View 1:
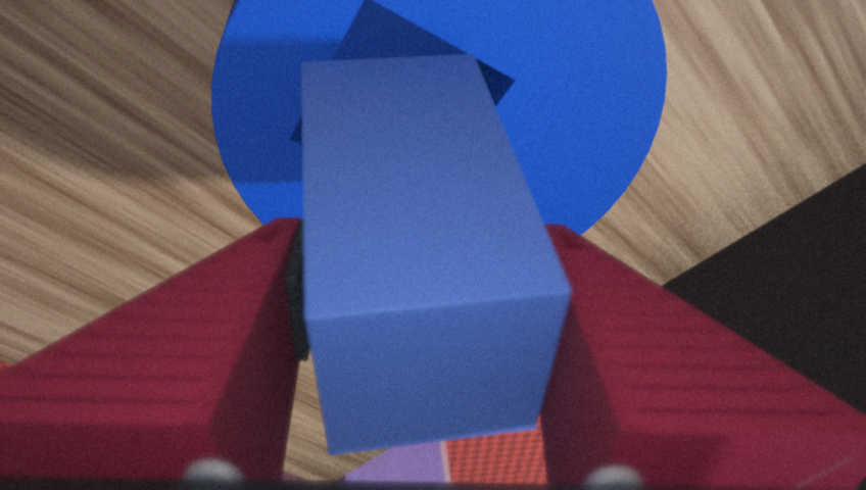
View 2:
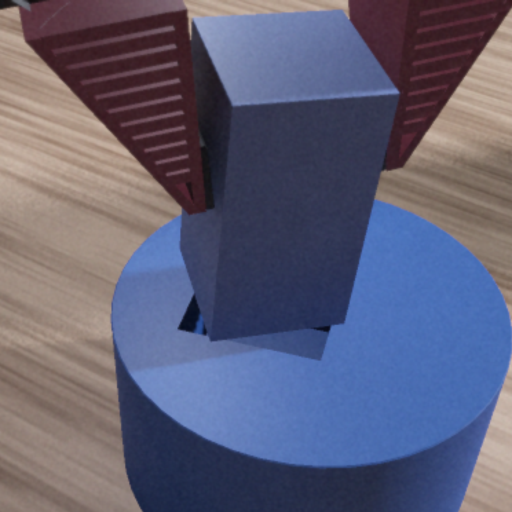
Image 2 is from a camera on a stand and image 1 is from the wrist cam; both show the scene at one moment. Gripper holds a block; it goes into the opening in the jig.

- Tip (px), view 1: (390, 130)
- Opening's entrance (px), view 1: (400, 110)
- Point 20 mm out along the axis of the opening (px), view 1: (407, 166)
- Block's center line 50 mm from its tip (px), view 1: (427, 324)
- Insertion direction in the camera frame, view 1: [-0.11, -0.67, 0.74]
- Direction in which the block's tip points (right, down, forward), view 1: [-0.16, -0.69, 0.71]
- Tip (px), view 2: (259, 285)
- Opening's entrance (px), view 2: (266, 296)
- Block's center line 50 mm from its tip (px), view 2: (285, 99)
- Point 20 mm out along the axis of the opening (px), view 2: (270, 231)
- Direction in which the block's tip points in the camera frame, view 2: [-0.08, 0.69, 0.72]
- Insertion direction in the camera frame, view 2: [-0.02, 0.71, 0.71]
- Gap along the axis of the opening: 5.4 mm
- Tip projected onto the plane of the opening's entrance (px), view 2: (258, 301)
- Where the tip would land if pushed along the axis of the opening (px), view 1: (389, 116)

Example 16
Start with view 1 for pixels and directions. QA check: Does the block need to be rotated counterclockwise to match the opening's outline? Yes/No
No

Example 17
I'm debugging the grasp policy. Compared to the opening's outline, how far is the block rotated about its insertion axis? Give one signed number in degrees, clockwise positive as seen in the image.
-31°

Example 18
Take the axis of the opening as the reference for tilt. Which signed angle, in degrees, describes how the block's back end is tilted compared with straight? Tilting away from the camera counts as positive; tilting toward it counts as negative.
+2°

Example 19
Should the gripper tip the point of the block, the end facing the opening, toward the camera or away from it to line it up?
Away from it

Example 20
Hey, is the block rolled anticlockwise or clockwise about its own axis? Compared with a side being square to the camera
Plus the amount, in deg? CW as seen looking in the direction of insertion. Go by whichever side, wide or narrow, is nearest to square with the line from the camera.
Clockwise, 8°

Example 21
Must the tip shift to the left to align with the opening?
No

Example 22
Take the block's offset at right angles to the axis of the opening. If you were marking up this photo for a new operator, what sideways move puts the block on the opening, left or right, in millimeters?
Right, 2.5 mm

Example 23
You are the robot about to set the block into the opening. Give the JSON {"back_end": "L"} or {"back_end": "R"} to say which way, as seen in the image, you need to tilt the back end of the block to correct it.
{"back_end": "L"}

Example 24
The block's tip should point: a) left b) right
b

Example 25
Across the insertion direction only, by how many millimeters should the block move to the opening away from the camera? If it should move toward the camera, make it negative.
-1.2 mm

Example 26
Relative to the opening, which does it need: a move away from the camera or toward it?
toward

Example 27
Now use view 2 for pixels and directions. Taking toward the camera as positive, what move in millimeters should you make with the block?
-2.1 mm

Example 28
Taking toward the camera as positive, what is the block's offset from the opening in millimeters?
2.1 mm
